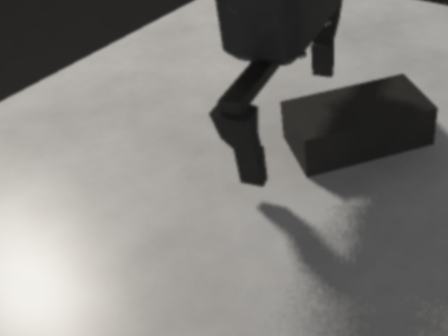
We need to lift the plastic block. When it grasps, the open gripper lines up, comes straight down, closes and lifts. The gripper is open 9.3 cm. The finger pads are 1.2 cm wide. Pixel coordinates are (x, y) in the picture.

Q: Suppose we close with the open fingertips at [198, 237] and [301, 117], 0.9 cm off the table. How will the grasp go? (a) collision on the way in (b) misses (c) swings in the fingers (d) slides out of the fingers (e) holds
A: a
